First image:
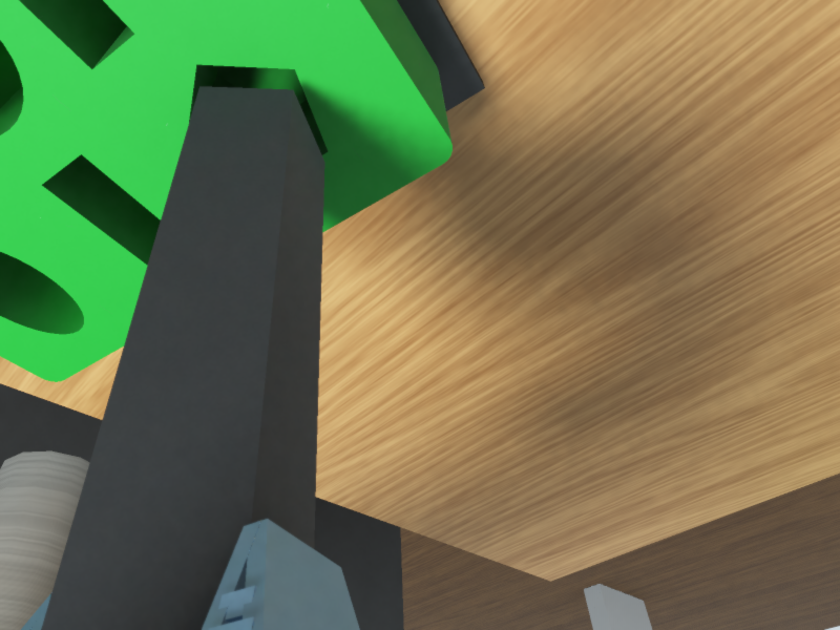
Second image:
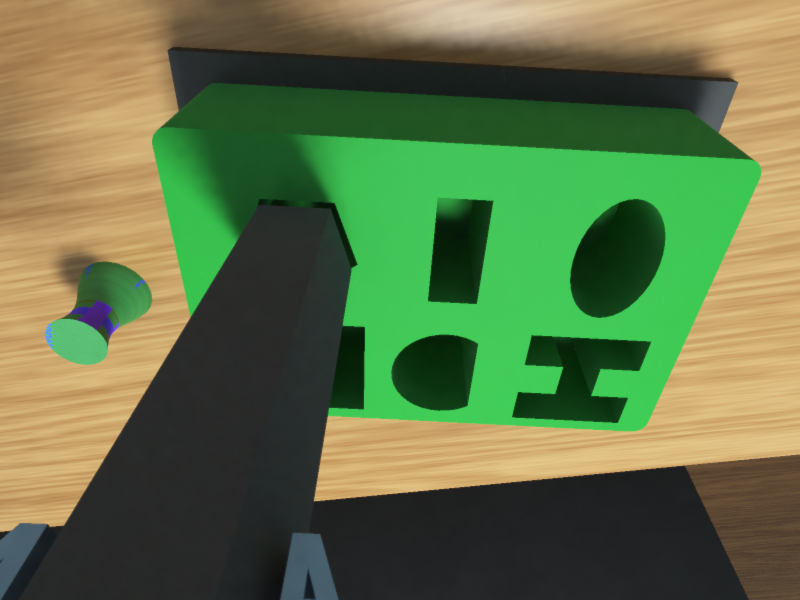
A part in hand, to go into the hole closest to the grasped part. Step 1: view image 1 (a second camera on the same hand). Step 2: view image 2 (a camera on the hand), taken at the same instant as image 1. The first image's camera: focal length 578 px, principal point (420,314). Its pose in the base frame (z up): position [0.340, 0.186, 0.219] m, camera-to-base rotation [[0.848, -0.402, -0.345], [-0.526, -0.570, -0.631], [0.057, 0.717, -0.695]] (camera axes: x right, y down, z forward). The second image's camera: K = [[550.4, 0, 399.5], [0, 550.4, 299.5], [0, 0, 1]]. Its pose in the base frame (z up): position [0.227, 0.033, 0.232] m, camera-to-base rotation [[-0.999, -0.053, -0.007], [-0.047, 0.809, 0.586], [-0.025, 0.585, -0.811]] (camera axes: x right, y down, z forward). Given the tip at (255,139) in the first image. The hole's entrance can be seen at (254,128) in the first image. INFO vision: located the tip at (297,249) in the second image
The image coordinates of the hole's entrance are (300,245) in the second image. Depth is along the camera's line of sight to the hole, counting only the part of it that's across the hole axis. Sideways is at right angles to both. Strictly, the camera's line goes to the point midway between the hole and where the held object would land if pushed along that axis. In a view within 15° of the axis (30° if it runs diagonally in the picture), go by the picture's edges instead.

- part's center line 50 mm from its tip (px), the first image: (235,264)
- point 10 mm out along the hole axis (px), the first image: (249,145)
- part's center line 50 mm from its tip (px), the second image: (268,327)
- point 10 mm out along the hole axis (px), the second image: (295,260)
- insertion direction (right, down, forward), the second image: [0.03, -0.59, 0.81]
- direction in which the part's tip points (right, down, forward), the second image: [0.00, -0.51, 0.86]
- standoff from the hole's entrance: 4.9 mm
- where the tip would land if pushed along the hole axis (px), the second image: (299,242)
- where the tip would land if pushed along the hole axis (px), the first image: (257,131)
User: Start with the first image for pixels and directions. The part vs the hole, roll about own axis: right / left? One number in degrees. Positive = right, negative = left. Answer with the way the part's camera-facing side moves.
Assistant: 0
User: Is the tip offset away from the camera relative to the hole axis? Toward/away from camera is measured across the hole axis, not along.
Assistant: yes
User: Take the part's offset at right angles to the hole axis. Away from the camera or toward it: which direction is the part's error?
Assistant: Away from the camera.
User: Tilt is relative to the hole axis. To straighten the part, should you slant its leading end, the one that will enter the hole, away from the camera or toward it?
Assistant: away
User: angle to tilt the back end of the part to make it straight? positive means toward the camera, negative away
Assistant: +4°
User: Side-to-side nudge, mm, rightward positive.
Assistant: -1.1 mm
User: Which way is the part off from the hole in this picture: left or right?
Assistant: right
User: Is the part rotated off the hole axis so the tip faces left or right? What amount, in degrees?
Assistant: left, 4°
